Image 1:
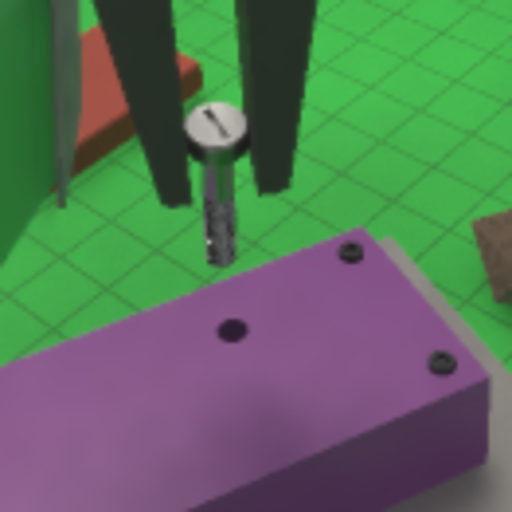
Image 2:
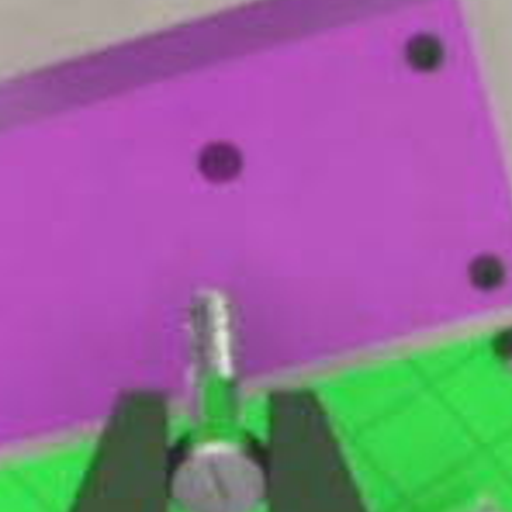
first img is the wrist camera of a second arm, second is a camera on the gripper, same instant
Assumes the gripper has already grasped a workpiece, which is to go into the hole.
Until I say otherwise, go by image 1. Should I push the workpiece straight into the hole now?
Not yet. Swing the workpiece's tail end 2 degrees to the left and 7 degrees further from the camera, pivoting on its tip. Shift the workpiece 0.7 mm to the right and 6.9 mm further from the camera. Then slide it straight in.
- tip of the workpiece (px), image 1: x=220, y=256
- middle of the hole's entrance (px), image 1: x=232, y=330
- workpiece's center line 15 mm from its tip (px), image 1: x=218, y=189
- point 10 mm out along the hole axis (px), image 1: x=228, y=286
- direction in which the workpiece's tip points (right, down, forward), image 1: [0.04, 0.77, 0.64]
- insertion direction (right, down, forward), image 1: [0.08, 0.84, 0.54]
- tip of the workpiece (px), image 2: x=210, y=308
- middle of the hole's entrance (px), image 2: x=220, y=162
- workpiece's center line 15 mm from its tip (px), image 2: x=214, y=396
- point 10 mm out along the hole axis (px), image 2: x=220, y=197
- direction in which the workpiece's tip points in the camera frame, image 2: [0.05, -0.60, 0.80]
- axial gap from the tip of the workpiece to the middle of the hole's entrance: 23.0 mm
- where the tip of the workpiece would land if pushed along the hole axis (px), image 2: x=210, y=216
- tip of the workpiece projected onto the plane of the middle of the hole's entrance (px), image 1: x=231, y=362
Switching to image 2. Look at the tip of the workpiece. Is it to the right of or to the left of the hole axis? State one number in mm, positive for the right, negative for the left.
-1.2
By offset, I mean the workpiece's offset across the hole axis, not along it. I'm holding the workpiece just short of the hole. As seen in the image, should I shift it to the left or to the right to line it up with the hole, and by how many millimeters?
To the right, 1.2 mm
